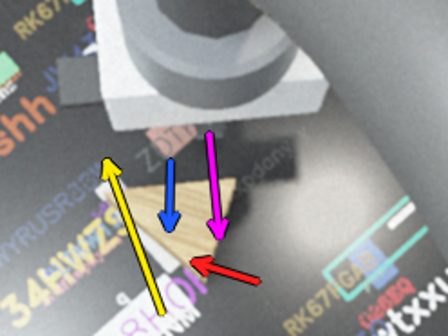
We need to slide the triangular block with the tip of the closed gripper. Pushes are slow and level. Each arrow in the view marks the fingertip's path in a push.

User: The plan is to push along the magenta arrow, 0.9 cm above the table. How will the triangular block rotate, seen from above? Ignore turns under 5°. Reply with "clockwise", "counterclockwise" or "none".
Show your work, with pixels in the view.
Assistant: The push goes from (209, 134) to (219, 236).
In the view, it goes mostly down.
The center of mass is at (181, 221).
The push's line passes right of the center of mass.
Pushing down, right of the center of mass, turns it clockwise.
Answer: clockwise
